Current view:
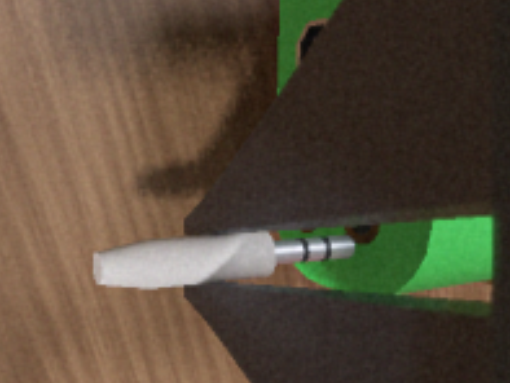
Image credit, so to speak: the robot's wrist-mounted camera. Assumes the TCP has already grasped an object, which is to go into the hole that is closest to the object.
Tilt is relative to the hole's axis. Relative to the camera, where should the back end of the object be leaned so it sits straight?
Toward the camera
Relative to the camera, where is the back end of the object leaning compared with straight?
Away from the camera
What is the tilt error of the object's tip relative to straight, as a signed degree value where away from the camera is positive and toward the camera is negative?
-7°
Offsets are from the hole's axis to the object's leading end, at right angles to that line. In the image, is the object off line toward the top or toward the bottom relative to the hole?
Toward the bottom
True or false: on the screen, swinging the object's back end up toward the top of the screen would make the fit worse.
True
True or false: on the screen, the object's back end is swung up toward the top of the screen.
True
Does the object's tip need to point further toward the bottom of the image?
No
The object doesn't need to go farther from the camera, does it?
No, it doesn't.
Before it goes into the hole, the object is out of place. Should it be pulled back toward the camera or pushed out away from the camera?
Pulled back
